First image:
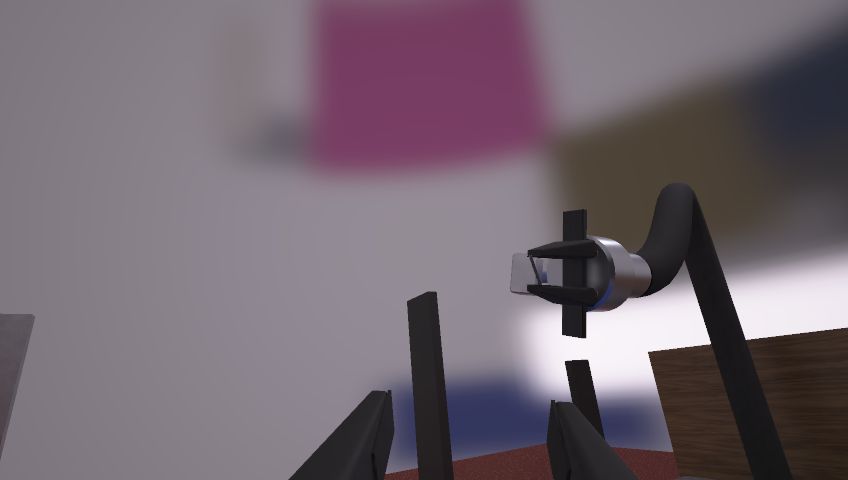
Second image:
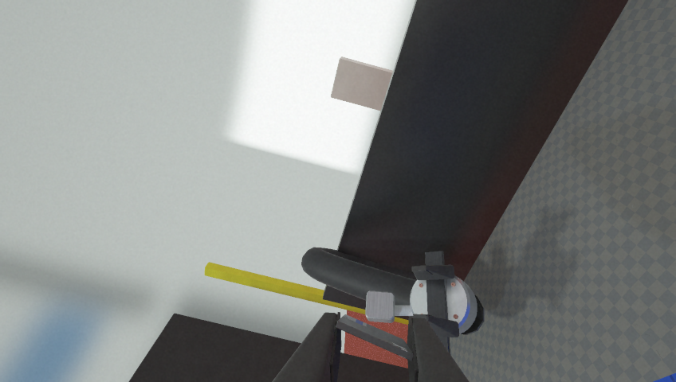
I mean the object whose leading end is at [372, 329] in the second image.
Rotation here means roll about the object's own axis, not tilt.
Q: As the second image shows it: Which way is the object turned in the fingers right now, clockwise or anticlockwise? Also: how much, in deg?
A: clockwise, 19.0 deg
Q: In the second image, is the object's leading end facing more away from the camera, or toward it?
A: away
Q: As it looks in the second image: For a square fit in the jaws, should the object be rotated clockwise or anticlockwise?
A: anticlockwise
